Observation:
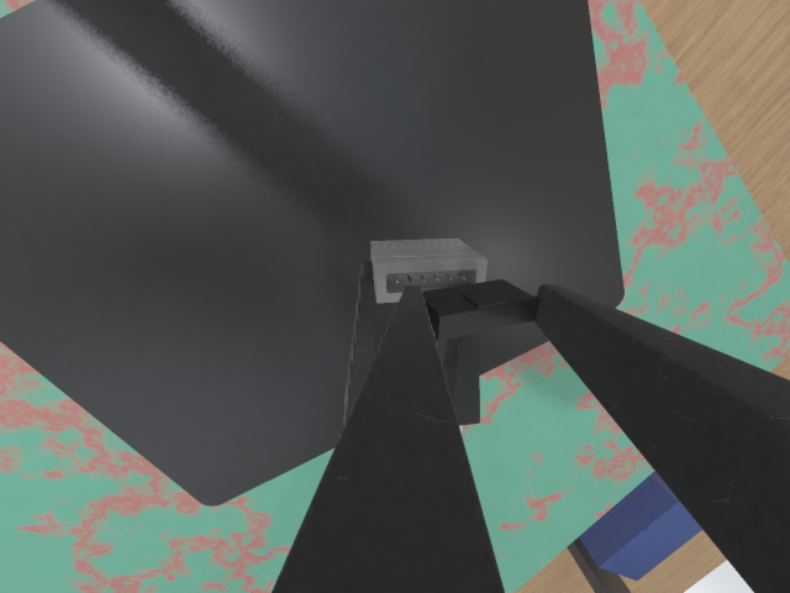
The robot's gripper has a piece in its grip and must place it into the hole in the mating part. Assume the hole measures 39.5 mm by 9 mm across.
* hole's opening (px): (431, 281)
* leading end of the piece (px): (460, 294)
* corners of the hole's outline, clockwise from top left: (386, 273), (476, 269), (475, 288), (386, 293)
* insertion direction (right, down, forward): [-0.12, -0.38, 0.92]
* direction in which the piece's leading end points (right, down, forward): [-0.35, -0.40, 0.85]
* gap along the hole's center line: 14.1 mm
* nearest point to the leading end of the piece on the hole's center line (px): (440, 293)
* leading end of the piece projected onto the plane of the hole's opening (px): (450, 282)
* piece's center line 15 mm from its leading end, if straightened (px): (473, 310)

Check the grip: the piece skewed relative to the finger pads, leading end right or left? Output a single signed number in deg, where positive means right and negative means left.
-20

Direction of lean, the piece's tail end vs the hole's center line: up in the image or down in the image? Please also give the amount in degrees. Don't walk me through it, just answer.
2° down

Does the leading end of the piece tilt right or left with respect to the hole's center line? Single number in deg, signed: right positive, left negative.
-13

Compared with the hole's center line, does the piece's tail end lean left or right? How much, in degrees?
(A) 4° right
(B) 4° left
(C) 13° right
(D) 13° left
C
